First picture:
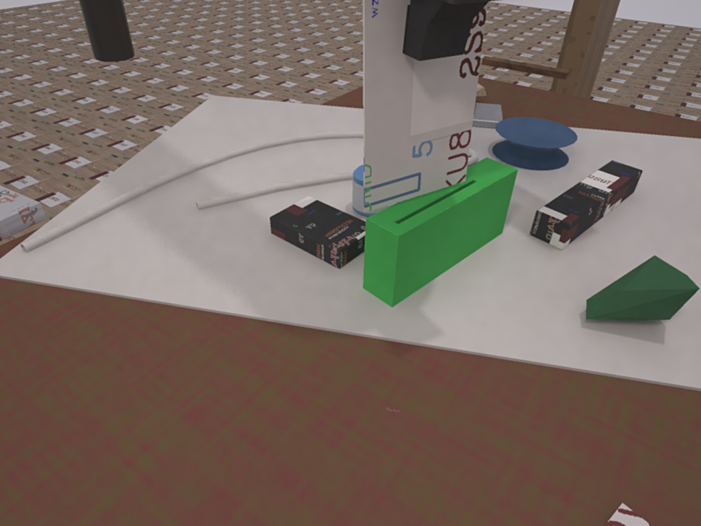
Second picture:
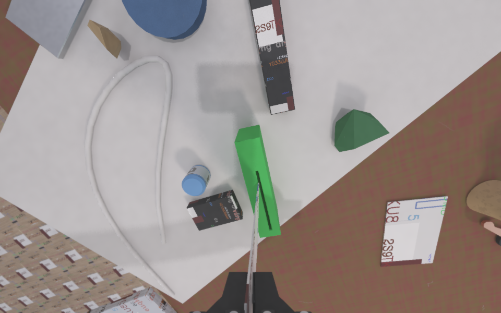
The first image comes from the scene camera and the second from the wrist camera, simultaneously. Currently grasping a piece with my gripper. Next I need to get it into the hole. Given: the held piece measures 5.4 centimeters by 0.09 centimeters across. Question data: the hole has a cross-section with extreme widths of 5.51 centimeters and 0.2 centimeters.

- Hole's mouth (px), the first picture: [438, 199]
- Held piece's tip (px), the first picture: [417, 196]
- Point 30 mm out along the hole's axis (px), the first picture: [448, 133]
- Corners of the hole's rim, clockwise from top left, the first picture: [395, 220], [473, 179], [476, 180], [398, 222]
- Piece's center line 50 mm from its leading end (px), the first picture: [424, 75]
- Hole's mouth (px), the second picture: [264, 202]
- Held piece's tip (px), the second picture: [257, 212]
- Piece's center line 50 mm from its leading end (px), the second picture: [253, 268]
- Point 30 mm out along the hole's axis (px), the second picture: [265, 229]
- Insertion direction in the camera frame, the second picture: [0.04, -0.37, 0.93]
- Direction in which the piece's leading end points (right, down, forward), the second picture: [0.09, -0.39, 0.92]
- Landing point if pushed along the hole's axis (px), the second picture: [257, 211]
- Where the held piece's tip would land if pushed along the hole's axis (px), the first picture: [416, 199]
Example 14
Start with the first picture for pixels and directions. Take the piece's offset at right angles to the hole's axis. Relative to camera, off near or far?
Near
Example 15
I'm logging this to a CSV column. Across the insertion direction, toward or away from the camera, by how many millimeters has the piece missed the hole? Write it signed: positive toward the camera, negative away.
2
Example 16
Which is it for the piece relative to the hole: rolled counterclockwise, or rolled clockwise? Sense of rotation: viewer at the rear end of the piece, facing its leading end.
Clockwise
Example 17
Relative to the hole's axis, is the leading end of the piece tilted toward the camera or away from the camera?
Toward
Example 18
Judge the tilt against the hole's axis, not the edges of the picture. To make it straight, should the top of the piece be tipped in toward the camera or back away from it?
It should be tipped 2 degrees in toward the camera.
